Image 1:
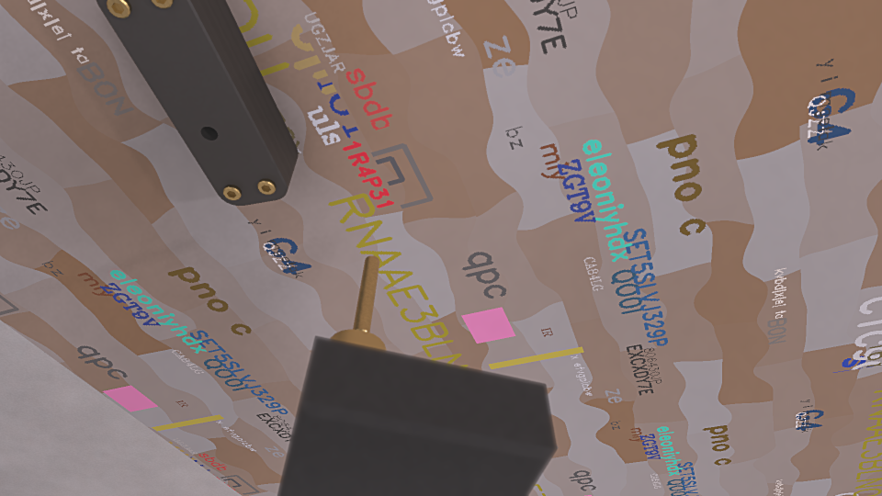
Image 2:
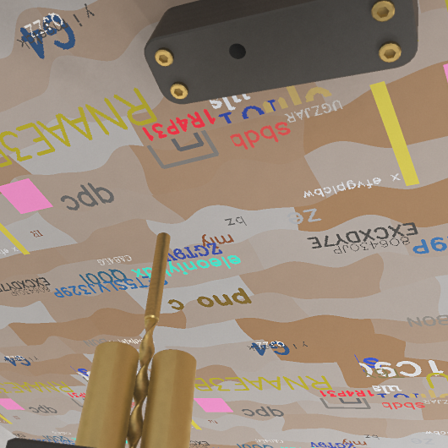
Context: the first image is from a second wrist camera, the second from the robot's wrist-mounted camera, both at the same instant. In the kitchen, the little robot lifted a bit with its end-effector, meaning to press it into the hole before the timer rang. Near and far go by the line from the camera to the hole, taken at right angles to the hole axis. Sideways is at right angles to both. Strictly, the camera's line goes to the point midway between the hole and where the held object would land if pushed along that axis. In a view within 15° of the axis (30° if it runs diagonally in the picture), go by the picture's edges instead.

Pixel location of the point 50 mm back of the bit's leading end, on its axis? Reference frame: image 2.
[135, 427]
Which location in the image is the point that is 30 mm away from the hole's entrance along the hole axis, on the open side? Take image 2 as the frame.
[204, 134]
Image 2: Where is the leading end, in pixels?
[164, 235]
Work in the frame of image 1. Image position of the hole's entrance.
[209, 133]
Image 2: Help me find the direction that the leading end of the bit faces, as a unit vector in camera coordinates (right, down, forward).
[0.07, -0.74, 0.67]
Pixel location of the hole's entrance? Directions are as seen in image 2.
[237, 51]
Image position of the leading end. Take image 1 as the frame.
[372, 260]
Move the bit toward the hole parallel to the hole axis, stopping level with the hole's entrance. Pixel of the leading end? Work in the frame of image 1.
[382, 195]
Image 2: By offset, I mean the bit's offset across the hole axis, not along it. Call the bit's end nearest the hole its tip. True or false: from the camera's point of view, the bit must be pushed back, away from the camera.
False
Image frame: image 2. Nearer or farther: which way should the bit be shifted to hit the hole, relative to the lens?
Nearer
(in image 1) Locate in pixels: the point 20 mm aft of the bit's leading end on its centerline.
[363, 319]
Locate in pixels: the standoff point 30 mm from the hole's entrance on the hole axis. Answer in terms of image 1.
[166, 220]
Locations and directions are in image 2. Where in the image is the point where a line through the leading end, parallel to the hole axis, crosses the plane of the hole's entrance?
[187, 175]
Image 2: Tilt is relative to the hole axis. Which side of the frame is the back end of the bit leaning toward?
Right
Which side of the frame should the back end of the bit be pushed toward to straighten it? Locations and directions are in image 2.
Left
